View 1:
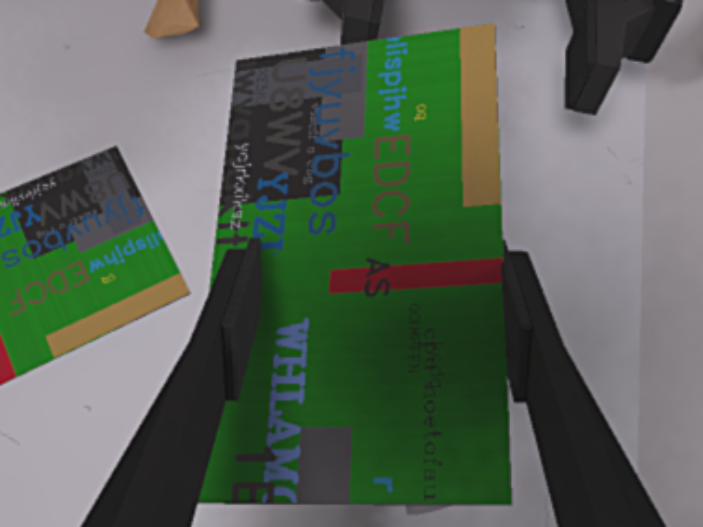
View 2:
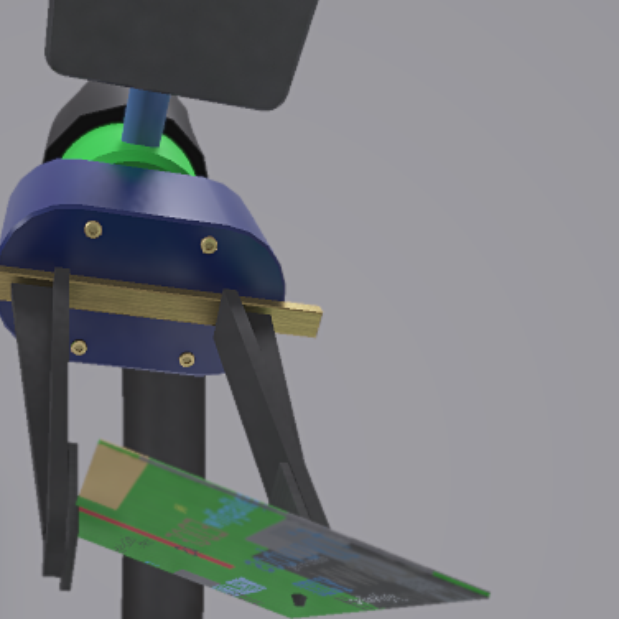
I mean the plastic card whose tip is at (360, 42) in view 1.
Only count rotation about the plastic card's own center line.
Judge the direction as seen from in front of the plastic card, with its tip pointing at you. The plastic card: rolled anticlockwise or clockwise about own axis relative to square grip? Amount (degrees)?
17° clockwise

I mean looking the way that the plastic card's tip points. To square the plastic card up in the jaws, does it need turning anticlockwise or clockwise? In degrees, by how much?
17° clockwise

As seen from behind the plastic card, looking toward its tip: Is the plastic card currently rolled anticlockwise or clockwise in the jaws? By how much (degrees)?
17° anticlockwise
